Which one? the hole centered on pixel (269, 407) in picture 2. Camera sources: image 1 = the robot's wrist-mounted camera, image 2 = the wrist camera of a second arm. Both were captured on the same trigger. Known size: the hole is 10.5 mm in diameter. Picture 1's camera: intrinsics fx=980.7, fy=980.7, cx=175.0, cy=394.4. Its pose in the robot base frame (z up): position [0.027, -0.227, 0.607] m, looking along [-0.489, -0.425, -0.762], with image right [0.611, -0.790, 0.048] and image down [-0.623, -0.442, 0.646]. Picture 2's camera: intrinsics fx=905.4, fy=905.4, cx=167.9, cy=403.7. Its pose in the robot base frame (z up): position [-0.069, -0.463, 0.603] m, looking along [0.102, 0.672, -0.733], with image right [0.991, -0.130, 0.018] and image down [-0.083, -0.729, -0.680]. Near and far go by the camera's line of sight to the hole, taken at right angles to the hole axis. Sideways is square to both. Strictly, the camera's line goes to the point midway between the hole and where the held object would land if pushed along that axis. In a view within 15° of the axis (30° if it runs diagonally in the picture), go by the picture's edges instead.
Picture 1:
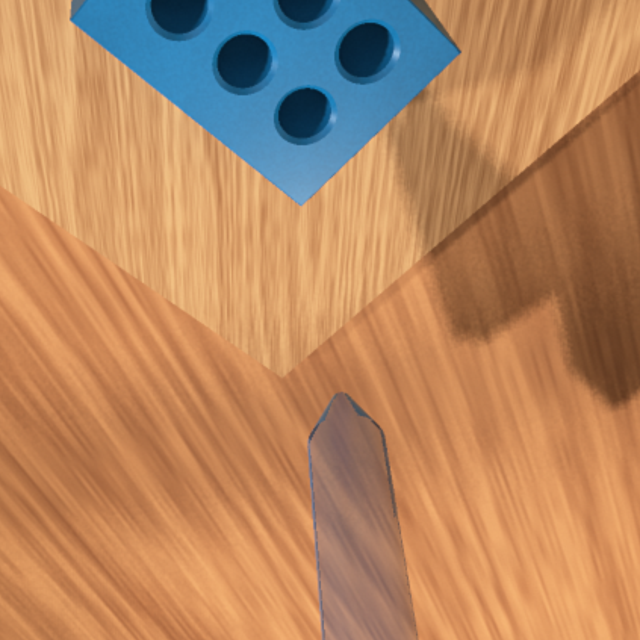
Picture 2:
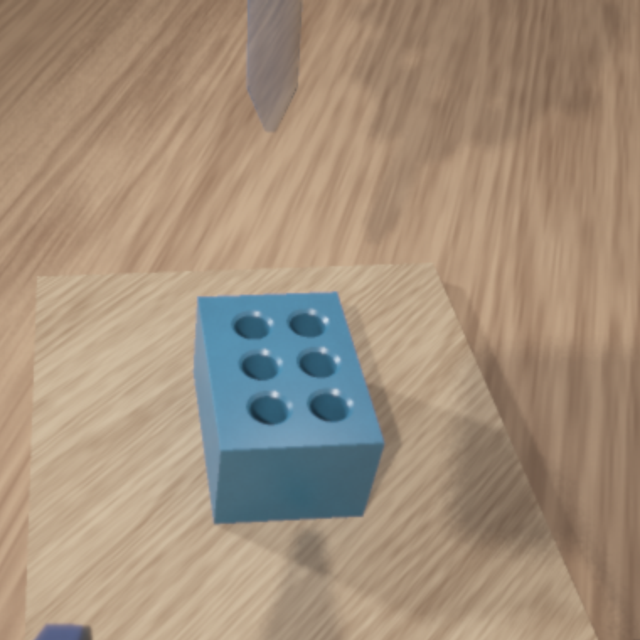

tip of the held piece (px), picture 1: (341, 399)
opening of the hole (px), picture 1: (305, 115)
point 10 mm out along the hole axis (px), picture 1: (313, 138)
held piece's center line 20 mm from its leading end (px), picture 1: (353, 505)
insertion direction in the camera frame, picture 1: [-0.05, -0.65, 0.76]
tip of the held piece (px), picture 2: (270, 129)
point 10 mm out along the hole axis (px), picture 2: (273, 381)
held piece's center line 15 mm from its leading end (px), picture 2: (273, 56)
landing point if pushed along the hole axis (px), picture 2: (240, 401)
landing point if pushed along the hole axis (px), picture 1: (269, 135)
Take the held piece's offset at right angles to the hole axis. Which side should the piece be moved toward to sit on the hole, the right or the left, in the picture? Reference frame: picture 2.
right
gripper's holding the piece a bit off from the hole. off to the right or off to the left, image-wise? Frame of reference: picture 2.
to the left
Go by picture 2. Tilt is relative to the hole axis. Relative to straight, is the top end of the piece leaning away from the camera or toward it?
It leans 4 degrees away from the camera.
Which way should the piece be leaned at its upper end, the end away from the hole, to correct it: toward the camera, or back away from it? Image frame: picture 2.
Toward the camera
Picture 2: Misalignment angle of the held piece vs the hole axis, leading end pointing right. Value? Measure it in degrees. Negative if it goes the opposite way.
+4
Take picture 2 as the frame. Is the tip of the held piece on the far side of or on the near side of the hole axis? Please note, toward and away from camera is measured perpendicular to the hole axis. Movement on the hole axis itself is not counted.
far side
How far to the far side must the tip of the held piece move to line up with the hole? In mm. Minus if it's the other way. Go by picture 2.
-1
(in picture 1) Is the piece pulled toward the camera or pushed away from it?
pushed
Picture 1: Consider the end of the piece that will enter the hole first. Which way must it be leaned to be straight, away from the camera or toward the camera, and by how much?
Toward the camera, 3°
